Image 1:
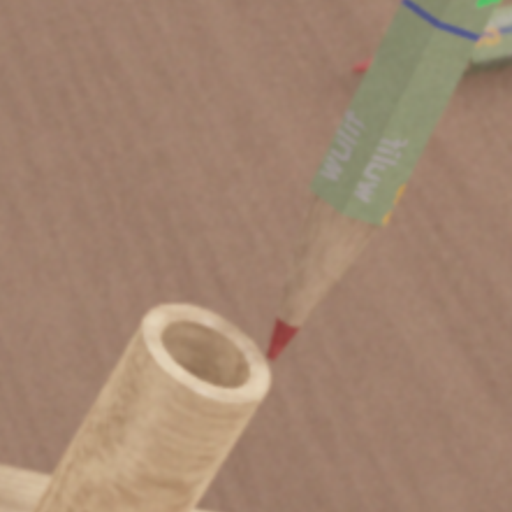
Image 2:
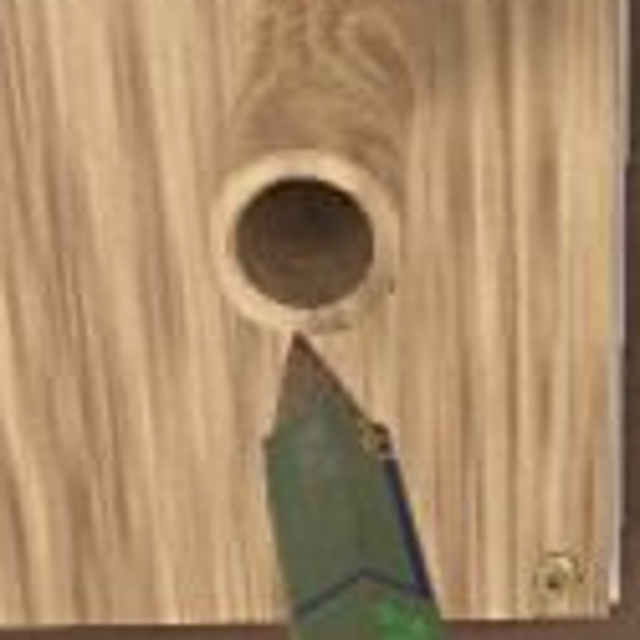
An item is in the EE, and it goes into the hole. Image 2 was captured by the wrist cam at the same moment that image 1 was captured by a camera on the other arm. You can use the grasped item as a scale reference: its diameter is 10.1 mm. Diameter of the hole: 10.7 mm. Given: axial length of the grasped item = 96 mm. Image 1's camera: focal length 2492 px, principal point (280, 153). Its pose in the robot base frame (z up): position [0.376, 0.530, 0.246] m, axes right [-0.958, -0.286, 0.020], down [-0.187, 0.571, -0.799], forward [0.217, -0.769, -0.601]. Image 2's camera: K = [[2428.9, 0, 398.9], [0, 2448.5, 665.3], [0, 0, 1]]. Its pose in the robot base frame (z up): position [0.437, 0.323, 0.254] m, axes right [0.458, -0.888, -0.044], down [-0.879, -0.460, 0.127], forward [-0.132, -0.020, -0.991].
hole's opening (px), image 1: (208, 350)
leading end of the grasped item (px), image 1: (270, 358)
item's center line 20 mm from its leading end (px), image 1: (350, 199)
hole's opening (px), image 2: (303, 247)
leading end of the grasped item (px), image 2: (297, 337)
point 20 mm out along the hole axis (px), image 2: (285, 371)
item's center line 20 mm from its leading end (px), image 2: (327, 466)
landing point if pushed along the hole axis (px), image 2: (299, 328)
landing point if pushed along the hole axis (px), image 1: (263, 369)
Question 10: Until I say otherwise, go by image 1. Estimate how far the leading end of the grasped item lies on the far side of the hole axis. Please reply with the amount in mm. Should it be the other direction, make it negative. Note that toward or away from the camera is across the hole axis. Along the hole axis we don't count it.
3
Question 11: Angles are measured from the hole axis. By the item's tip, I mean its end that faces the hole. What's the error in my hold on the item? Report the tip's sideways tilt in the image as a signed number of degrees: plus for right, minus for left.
5°
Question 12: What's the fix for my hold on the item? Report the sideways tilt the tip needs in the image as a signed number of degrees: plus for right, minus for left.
-5°
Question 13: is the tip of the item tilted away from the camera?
no
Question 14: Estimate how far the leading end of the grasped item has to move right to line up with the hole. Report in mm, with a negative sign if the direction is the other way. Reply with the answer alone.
-6
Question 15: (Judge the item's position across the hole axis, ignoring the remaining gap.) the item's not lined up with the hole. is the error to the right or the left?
to the right
